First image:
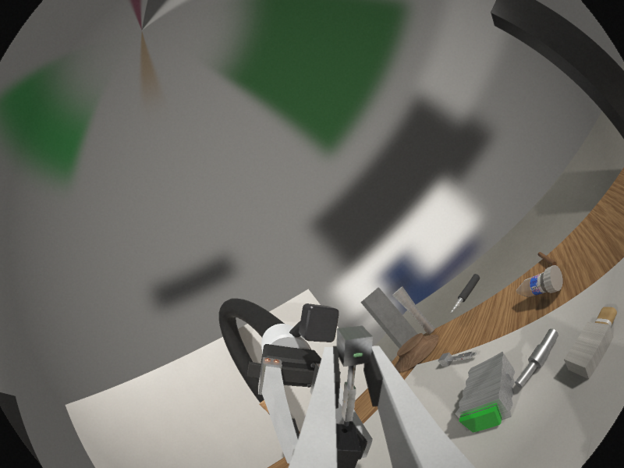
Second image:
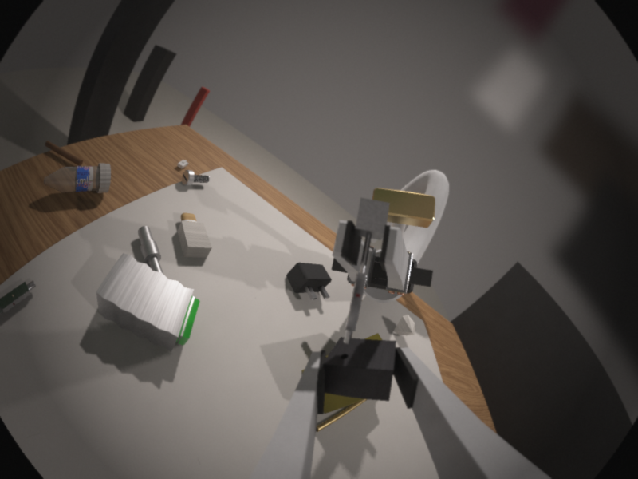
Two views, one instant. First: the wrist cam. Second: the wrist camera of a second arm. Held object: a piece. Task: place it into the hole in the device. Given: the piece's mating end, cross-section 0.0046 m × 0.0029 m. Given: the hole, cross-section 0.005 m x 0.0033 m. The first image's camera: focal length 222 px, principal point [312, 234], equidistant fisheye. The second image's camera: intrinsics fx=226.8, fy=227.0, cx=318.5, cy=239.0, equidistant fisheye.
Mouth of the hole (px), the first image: [344, 430]
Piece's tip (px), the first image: [346, 423]
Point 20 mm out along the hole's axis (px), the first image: [352, 403]
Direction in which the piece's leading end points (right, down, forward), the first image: [0.00, 1.00, -0.01]
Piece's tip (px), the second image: [346, 342]
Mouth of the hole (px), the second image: [344, 356]
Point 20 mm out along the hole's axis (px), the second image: [344, 313]
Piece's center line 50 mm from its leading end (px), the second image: [370, 227]
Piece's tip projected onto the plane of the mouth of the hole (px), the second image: [346, 355]
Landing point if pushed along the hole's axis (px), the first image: [343, 431]
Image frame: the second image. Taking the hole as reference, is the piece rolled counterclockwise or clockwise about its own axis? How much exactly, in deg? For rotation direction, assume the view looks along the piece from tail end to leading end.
Unclear from this view: probably between 14° clockwise and 29° counterclockwise. A closer look or another angle would help.
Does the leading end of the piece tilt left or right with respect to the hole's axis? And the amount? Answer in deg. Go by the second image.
Left, 12°
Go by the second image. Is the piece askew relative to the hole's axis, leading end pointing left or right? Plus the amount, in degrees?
Left, 12°
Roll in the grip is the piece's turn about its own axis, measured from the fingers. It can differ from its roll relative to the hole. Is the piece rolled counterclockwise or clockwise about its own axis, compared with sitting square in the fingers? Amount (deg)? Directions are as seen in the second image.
Can't tell exactly from this view: somewhere between 5° counterclockwise and 47° counterclockwise. I'd look again from closer, or from another side.
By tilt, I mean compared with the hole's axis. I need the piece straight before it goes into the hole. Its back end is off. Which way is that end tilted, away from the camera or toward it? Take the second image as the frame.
Away from the camera.
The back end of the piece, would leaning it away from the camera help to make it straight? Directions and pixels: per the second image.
No
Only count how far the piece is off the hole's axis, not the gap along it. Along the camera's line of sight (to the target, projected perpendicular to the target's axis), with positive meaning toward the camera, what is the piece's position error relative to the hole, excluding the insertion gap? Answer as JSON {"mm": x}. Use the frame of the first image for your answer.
{"mm": 1.6}
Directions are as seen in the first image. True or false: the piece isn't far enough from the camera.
True
